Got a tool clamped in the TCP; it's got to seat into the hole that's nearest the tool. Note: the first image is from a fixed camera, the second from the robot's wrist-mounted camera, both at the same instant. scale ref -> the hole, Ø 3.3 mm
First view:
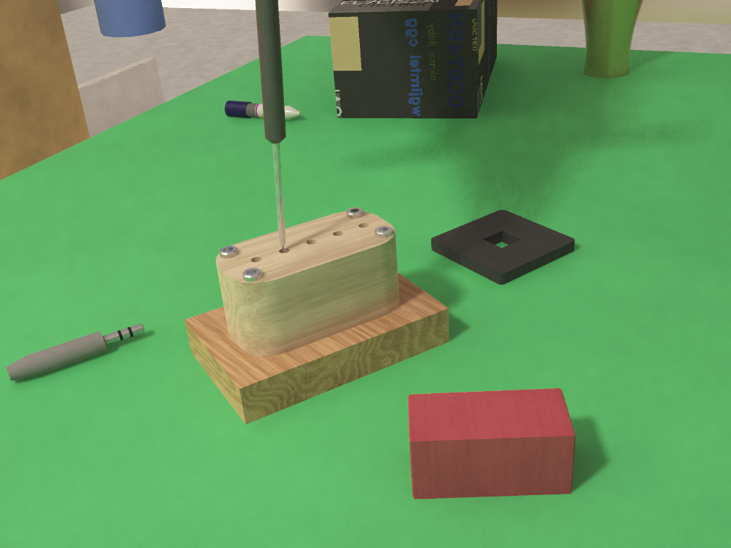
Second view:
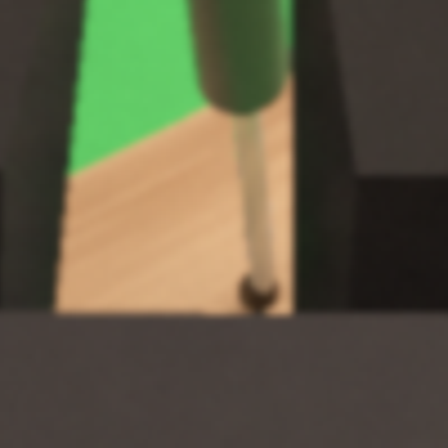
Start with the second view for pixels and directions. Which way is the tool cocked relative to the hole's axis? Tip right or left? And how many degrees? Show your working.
Tip at (264,292)
30 mm back along its center line: (246,112)
If it were straight, that would be at (273,113)
The difference has a component of 27.1 px left
At about 15.24 px/mm, that's 27.1 / 15.24 = 1.8 mm
Its tail end leans asin(1.8 / 30) = 3° that way, so its tip points right
Answer: 3 degrees right

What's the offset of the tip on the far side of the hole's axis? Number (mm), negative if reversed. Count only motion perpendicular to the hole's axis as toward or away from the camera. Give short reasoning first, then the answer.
The second view: tip at (264,292), hole at (258,290)
The first view: tip at (282,250), hole at (284,250)
Let g be the gap along the axis, d the offset away from the second view's camera, and s the offset to the right in the second view
s ≈ 0.4 mm
In the second view it looks -0.1 mm out along the axis: 0.36 g + 0.93 d = -0.1
In the first view it looks 0.2 mm out along the axis: 0.89 g - 0.44 d + 0.06 s = 0.2
Solving: g = 0.1 mm, d = -0.2 mm
Answer: -0.2

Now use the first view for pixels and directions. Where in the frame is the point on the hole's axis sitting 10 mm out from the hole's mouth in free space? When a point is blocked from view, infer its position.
(280,220)

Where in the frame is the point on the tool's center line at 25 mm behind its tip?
(277,172)

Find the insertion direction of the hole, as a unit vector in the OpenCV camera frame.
[0.07, 0.87, 0.48]

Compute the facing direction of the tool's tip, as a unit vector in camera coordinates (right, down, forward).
[0.01, 0.88, 0.48]

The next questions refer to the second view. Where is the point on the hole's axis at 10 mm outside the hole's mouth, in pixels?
(261,236)

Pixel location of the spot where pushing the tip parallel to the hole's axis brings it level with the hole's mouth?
(264,293)

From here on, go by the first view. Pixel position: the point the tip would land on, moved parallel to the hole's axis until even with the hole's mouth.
(282,250)

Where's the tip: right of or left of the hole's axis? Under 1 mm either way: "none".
none
